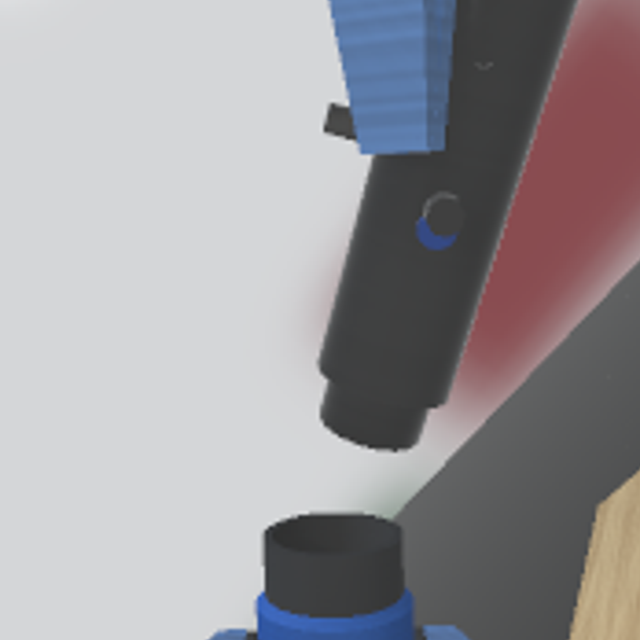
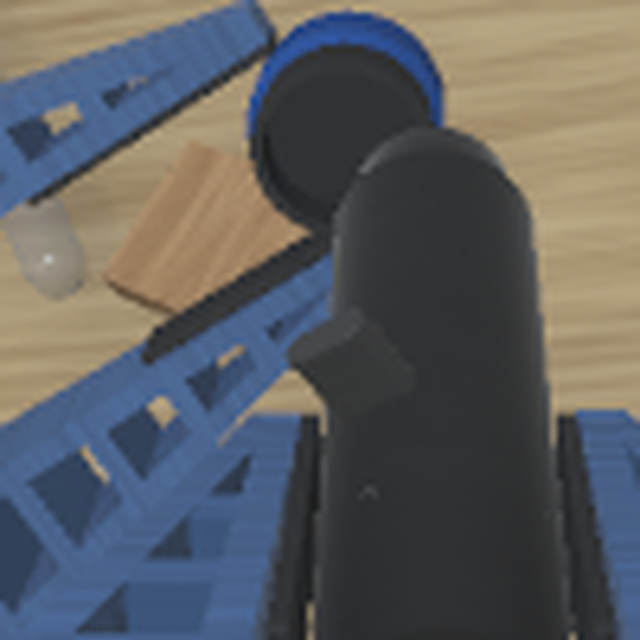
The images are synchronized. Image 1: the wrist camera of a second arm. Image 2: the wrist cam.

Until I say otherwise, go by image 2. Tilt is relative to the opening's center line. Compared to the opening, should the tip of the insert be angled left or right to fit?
Right.

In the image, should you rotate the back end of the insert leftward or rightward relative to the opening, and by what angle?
Leftward, 2°

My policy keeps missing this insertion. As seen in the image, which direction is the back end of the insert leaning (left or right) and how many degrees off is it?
Right, 2 degrees

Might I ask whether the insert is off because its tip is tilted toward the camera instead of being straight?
Yes

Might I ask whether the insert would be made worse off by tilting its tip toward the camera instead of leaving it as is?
Yes

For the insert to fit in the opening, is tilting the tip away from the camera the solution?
Yes

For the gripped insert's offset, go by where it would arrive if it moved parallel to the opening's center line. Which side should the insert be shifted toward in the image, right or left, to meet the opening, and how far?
Left, 10.8 mm

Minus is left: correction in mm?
-10.8 mm
